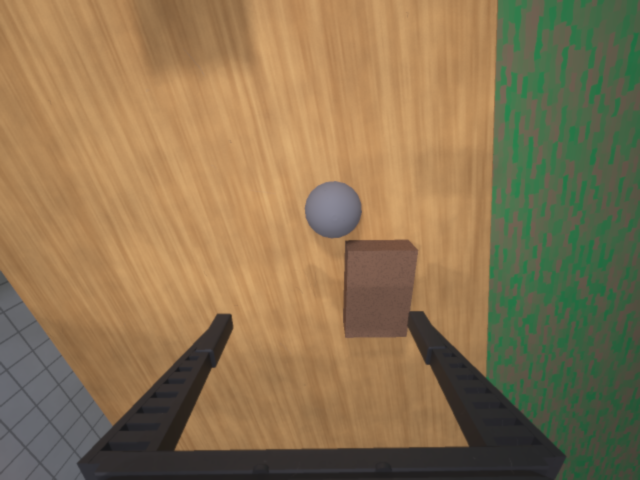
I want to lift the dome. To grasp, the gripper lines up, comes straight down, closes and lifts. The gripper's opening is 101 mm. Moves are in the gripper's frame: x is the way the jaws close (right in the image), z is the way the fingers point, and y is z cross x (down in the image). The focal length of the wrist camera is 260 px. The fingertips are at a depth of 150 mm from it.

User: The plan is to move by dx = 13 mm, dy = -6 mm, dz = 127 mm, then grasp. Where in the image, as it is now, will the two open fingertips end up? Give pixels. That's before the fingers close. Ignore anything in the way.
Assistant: [283, 236] and [381, 235]

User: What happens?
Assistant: A finger catches its edge, and pushes it aside.

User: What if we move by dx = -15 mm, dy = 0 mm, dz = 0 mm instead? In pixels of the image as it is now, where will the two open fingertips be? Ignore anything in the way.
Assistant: [207, 321] and [382, 318]

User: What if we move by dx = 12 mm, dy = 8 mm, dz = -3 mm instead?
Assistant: [253, 335] and [427, 332]
